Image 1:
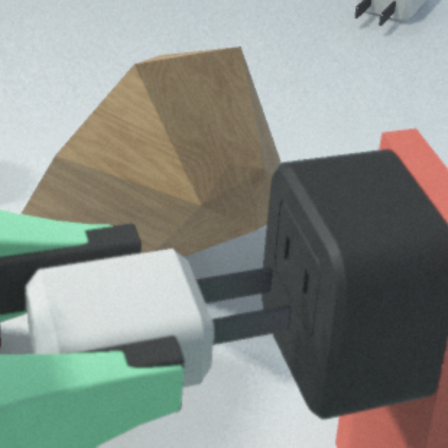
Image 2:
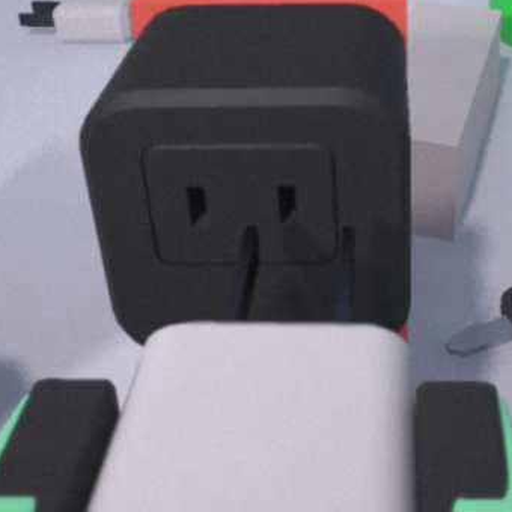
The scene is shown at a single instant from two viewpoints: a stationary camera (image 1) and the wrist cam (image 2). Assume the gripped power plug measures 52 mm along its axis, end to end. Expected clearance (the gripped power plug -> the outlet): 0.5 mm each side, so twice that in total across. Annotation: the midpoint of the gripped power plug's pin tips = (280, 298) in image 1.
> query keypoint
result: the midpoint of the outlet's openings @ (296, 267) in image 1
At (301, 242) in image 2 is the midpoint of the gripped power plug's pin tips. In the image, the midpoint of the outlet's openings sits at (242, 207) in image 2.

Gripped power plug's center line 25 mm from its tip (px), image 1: (168, 318)
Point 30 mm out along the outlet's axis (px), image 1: (166, 288)
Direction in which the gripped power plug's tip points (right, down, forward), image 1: [0.92, -0.11, 0.37]
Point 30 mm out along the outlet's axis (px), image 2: (192, 402)
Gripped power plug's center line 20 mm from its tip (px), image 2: (281, 377)
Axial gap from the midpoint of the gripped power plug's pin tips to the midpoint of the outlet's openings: 6.9 mm
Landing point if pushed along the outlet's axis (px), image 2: (306, 207)
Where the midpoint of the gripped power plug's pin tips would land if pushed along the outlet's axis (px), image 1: (309, 292)
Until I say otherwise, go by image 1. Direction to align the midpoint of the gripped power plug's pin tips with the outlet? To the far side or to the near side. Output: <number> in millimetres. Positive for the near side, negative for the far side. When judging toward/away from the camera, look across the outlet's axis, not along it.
-6.6
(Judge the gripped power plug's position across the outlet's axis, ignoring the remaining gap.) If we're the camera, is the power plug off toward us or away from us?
toward us
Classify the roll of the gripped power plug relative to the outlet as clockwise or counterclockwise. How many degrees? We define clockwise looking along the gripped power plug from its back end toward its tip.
Clockwise, 2 degrees
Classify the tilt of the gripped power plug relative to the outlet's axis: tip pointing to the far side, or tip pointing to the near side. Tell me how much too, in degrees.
Near side, 1 degree
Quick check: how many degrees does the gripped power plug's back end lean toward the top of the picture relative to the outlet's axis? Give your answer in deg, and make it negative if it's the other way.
0
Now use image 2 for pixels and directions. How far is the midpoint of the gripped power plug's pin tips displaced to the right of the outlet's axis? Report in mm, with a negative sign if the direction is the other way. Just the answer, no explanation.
8.8
